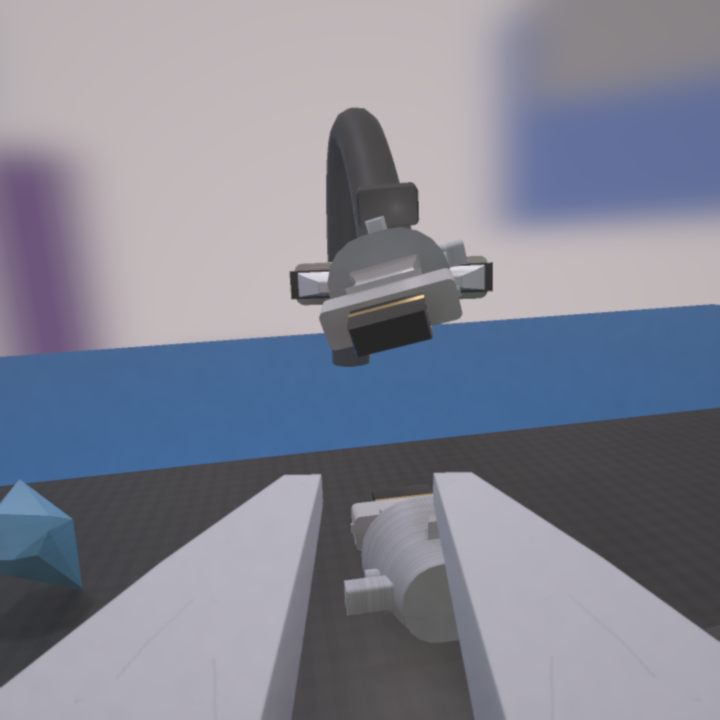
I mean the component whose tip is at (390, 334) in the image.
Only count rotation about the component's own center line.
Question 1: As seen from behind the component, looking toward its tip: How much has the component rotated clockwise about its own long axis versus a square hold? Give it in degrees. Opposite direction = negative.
13
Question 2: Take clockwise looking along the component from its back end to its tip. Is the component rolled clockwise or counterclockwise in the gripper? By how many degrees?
13 degrees clockwise
